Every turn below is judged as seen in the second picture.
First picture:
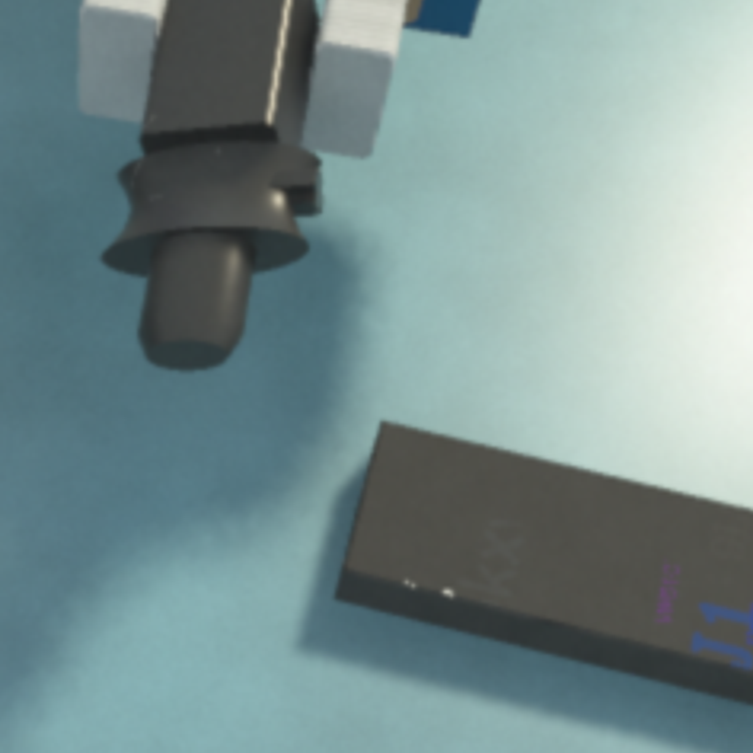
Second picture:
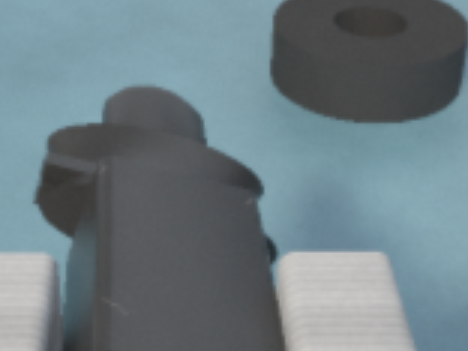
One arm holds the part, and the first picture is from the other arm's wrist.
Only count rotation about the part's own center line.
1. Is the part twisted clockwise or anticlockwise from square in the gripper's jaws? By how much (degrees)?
Clockwise, 18°

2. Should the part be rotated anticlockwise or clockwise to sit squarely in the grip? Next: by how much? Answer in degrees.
Anticlockwise, 18°
